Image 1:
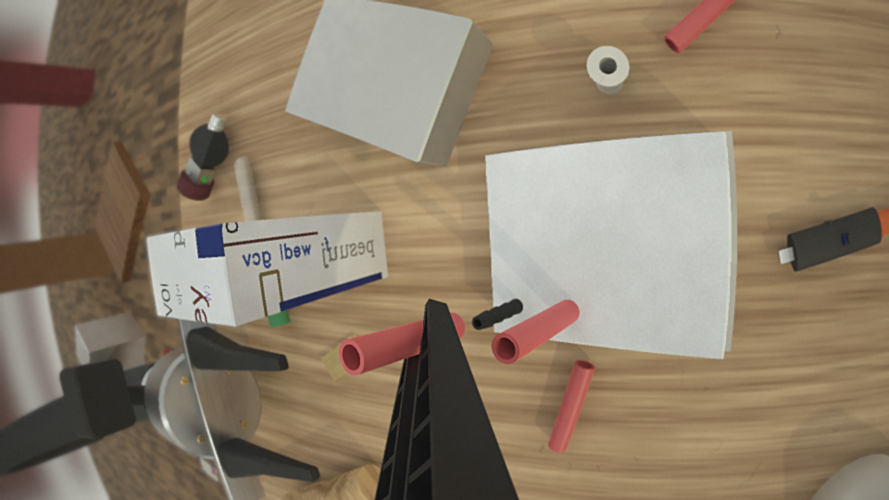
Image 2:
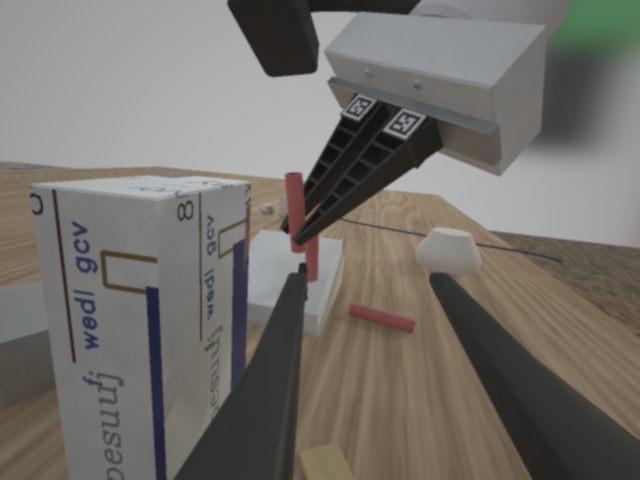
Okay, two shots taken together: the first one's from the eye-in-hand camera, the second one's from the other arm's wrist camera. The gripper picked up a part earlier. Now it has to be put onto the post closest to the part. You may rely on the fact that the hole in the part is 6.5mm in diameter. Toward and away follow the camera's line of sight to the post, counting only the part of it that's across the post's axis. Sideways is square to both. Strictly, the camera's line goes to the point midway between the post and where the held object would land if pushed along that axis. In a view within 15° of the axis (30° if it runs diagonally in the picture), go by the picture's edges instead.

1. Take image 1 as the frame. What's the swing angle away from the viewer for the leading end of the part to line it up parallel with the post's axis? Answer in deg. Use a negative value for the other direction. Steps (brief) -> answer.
Leading end at (453, 326)
30 mm back along its center line: (388, 346)
If it were straight, that would be at (382, 353)
The difference has a component of 7.4 px toward the viewer
At about 2.32 px/mm, that's 7.4 / 2.32 = 3.2 mm
Its rear end leans asin(3.2 / 30) = 6° that way, so its leading end points away from the viewer
Answer: -6
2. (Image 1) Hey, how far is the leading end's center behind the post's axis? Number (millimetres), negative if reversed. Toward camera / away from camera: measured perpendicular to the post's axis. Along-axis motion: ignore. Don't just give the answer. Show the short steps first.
Image 1: leading end at (453, 326), post at (477, 323)
Image 2: leading end at (299, 250), post at (302, 264)
Let g be the gap along the axis, d the offset away from image 1's camera, and s the offset downward in image 1
s ≈ -2.1 mm
In image 1 it looks 7.3 mm out along the axis: 0.63 g + 0.78 d + 0.01 s = 7.3
In image 2 it looks 8.1 mm out along the axis: 0.82 g - 0.56 d + 0.09 s = 8.1
Solving: g = 10.6 mm, d = 0.8 mm
Answer: 0.8
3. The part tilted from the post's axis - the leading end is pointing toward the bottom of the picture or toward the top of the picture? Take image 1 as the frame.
down
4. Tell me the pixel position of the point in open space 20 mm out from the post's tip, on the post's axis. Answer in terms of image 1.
(438, 339)
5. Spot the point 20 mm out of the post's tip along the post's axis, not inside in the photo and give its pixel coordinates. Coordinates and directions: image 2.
(302, 234)
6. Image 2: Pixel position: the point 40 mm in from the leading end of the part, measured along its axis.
(293, 179)
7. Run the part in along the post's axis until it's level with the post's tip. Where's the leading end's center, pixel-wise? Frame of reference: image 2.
(299, 265)
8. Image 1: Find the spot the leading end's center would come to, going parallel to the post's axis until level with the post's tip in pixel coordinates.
(473, 318)
